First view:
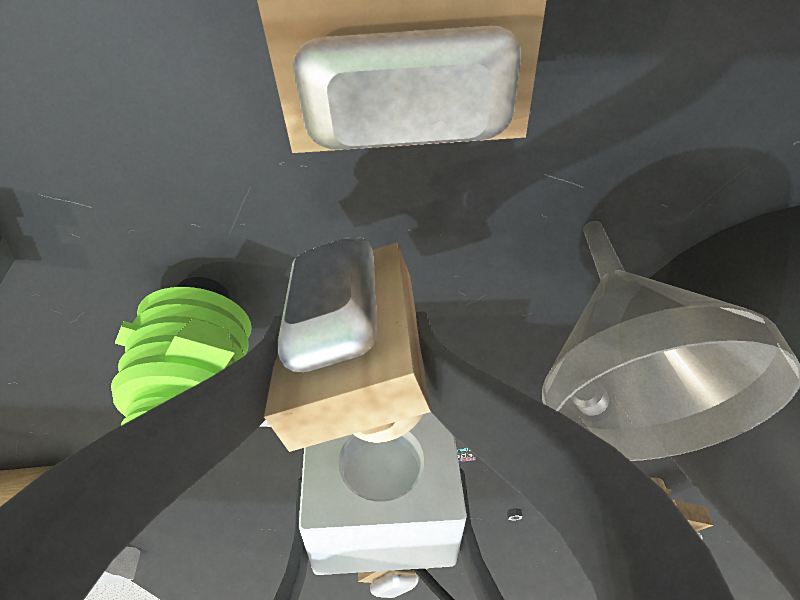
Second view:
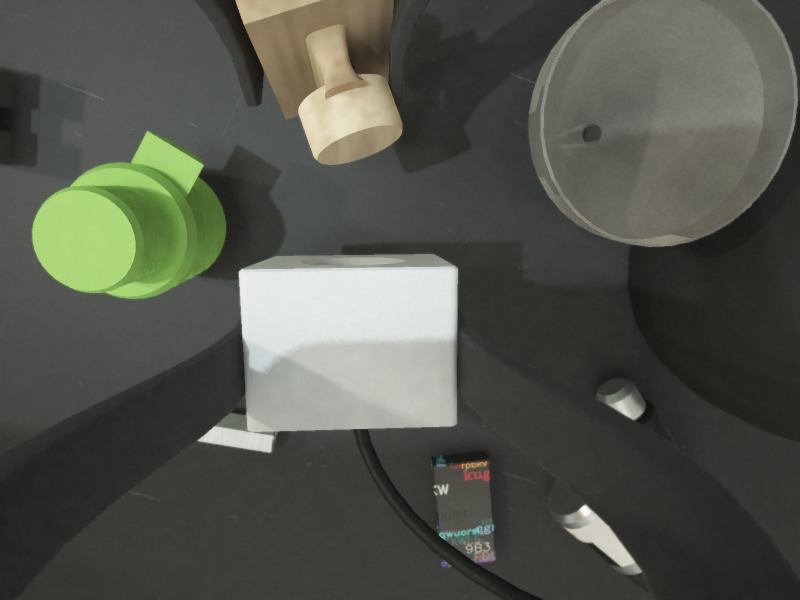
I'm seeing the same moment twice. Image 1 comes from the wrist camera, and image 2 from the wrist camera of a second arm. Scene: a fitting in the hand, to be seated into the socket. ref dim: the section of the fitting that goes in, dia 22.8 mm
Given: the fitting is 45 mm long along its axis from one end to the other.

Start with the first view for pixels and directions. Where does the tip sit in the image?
(387, 408)
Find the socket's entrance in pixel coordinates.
(381, 459)
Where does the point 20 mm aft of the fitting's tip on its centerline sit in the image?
(360, 356)
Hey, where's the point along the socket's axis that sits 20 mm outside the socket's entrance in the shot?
(380, 424)
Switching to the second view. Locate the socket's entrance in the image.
(353, 261)
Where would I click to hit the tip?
(360, 146)
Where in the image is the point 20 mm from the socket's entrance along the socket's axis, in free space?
(351, 179)
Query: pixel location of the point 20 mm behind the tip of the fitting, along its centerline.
(332, 68)
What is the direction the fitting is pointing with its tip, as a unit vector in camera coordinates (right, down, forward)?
[0.33, 0.94, -0.01]
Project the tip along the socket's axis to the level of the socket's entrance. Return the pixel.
(362, 260)
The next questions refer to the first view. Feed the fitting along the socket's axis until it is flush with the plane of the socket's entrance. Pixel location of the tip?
(388, 459)
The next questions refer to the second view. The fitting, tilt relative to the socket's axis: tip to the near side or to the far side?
near side
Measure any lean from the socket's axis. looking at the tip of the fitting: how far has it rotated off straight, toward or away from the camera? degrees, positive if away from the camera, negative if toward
-10°
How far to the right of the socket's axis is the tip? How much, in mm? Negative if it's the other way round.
2
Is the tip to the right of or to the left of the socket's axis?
right
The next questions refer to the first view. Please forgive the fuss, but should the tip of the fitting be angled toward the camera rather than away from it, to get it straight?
No
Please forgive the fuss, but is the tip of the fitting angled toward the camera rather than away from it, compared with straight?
Yes
